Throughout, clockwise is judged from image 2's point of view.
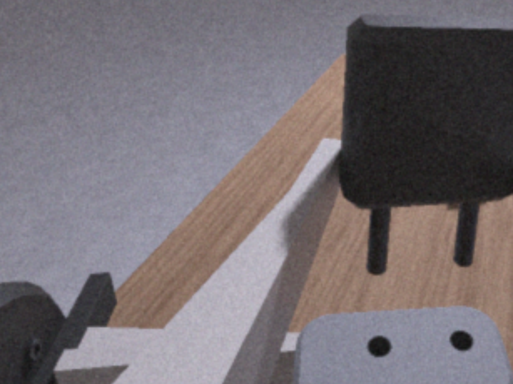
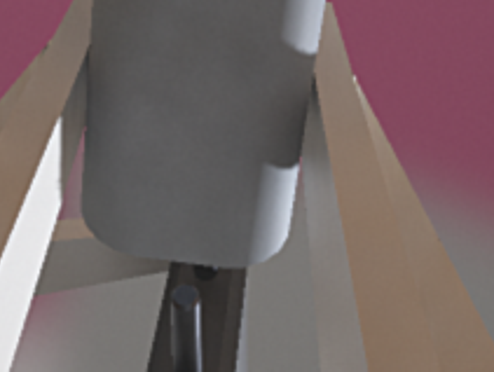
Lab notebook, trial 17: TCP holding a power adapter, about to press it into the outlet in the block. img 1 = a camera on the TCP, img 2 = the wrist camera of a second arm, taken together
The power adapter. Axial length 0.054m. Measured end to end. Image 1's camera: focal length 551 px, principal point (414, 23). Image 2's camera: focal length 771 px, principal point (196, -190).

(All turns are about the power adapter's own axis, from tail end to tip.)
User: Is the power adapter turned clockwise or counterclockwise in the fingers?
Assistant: clockwise
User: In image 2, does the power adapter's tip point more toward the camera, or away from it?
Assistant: toward
